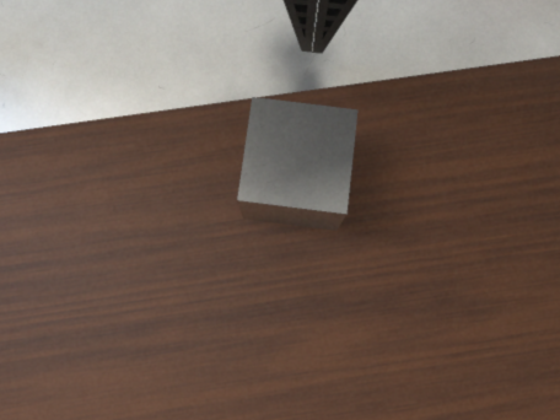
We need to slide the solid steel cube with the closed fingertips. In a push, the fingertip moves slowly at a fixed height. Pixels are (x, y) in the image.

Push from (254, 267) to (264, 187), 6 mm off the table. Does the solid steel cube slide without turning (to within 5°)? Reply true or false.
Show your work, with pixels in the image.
In the image, it goes mostly up.
The center of mass is at (296, 167). Projected to the push's height, it's at (295, 176).
The push's line passes left of the center of mass.
Pushing up, left of the center of mass, turns it clockwise.
Answer: false
